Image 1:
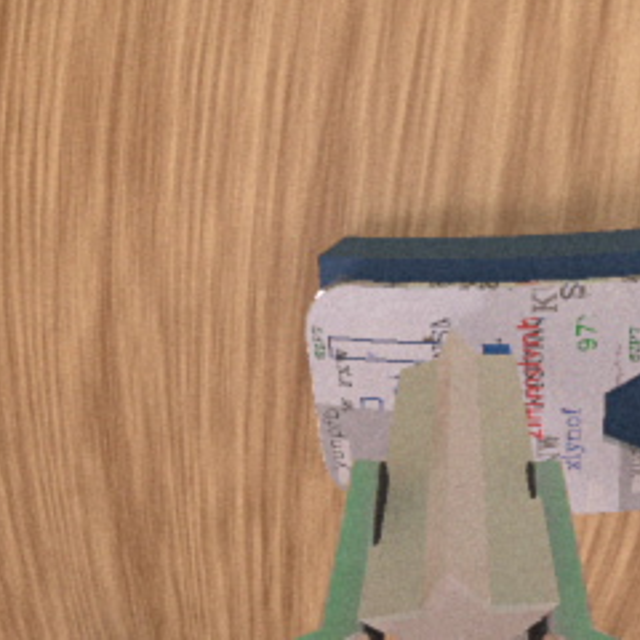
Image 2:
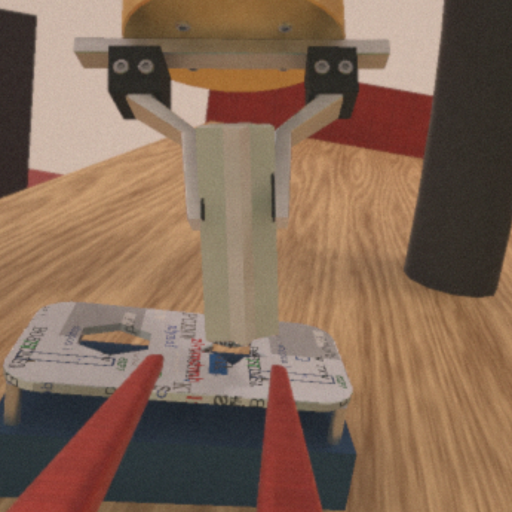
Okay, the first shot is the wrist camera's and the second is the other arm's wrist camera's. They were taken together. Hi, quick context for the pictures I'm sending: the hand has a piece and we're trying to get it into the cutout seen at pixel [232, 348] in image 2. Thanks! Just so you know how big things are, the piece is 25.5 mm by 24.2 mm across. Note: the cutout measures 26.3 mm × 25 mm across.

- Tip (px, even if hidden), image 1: [460, 376]
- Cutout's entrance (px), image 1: [478, 419]
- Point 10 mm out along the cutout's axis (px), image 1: [472, 439]
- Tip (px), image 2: [241, 335]
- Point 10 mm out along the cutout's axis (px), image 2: [235, 324]
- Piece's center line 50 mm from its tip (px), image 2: [236, 195]
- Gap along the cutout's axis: 15.0 mm
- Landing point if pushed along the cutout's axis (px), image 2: [235, 373]
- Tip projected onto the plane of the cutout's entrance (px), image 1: [470, 349]
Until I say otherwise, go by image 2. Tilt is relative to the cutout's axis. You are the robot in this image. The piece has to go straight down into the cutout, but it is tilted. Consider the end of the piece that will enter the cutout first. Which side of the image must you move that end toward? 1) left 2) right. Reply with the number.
1
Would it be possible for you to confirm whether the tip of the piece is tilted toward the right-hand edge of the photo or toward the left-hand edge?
It is tilted toward the right-hand edge.
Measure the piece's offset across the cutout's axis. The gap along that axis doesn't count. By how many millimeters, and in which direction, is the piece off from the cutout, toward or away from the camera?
20.5 mm toward the camera
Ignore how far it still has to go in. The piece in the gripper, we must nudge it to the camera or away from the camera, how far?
Away from the camera, 20.5 mm.
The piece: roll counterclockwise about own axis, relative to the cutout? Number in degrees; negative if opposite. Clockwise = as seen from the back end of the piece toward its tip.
5
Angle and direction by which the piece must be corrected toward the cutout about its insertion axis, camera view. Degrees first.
5° clockwise
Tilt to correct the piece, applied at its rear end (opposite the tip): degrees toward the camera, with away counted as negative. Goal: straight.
3°
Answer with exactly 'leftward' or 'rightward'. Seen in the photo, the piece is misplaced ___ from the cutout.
rightward
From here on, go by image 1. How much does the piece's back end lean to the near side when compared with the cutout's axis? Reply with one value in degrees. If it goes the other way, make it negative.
-1
